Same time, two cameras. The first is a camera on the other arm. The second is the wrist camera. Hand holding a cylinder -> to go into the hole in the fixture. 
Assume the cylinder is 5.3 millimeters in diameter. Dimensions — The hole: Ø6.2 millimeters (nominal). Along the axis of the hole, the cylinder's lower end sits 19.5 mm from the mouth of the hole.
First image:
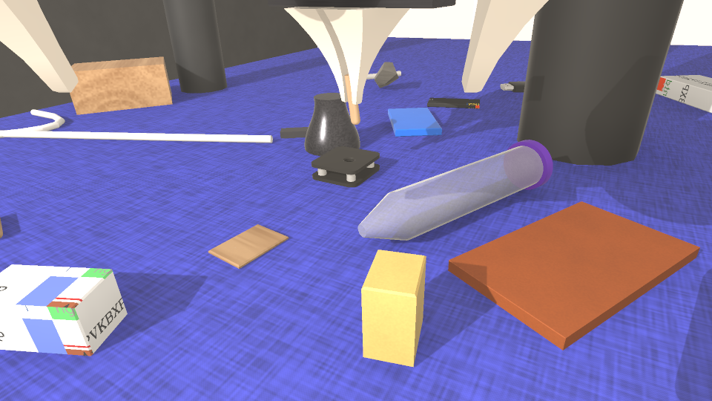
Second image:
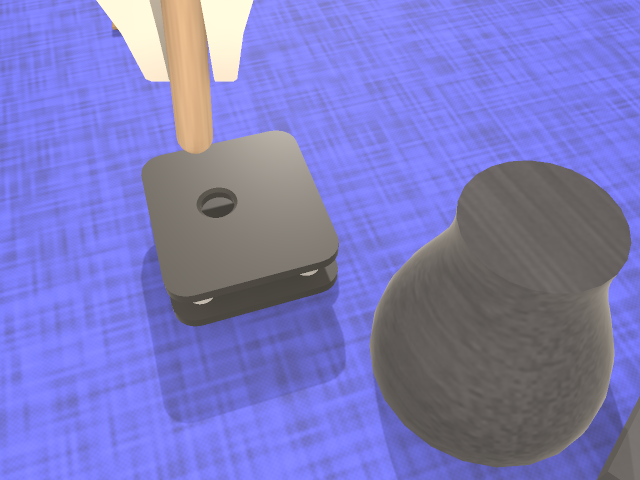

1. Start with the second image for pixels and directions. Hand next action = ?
Swing the cylinder's rear end 5.5 deg left and 3.0 deg toward the camera, pivoting on its tip. Shift the cylinder 1.6 mm right and 6.0 mm away from the camera. Then push it straight in.
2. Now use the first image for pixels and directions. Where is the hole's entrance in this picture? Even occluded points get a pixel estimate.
(349, 159)
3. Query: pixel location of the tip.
(356, 124)
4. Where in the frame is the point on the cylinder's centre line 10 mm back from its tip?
(353, 107)
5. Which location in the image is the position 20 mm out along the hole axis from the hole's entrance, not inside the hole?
(348, 126)
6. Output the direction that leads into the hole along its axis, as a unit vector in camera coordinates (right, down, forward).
[0.03, 0.89, 0.45]
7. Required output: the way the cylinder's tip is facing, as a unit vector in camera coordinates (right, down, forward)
[0.14, 0.89, 0.44]
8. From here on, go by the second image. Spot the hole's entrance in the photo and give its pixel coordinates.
(217, 202)
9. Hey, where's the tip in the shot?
(196, 149)
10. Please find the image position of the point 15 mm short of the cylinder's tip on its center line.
(188, 62)
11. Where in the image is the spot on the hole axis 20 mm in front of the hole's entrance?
(200, 119)
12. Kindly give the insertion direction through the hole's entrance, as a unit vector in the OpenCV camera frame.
[0.00, 0.61, 0.80]
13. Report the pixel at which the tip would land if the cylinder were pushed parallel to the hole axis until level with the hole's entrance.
(213, 229)
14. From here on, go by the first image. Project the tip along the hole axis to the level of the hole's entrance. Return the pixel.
(357, 156)
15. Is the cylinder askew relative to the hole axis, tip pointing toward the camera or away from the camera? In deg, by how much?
Toward, 0.6 deg
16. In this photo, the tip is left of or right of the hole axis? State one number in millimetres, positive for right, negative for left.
4.6
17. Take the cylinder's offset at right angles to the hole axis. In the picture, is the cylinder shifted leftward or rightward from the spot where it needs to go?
It's shifted rightward.
